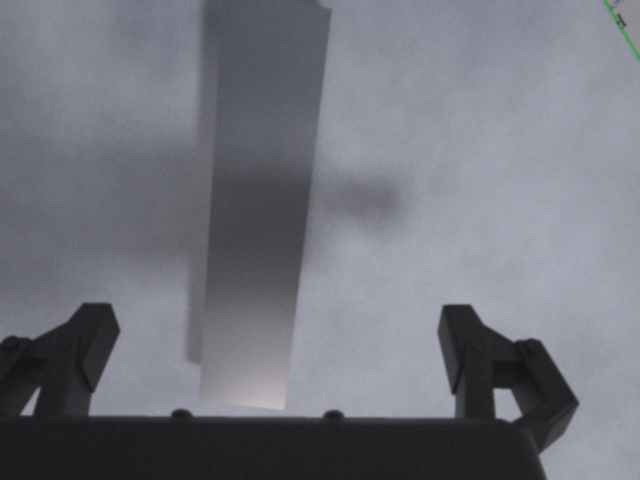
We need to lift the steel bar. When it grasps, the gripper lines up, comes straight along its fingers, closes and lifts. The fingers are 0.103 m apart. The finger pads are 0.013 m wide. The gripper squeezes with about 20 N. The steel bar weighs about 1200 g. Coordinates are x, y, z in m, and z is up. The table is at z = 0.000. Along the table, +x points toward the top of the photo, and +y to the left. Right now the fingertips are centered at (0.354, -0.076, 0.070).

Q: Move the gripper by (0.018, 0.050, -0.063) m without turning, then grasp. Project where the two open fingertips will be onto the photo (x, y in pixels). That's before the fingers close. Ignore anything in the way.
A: (51, 212) and (292, 212)

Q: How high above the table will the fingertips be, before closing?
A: 0.007 m

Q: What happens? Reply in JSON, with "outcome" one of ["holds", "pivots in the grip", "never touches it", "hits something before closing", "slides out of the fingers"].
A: {"outcome": "hits something before closing"}

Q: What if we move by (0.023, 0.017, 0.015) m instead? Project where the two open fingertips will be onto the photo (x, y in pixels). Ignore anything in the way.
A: (24, 265) and (394, 266)

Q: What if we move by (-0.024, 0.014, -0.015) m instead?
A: (101, 357) and (386, 359)

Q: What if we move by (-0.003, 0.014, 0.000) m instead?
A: (73, 324) and (393, 326)

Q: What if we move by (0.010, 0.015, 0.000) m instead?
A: (66, 286) and (394, 288)
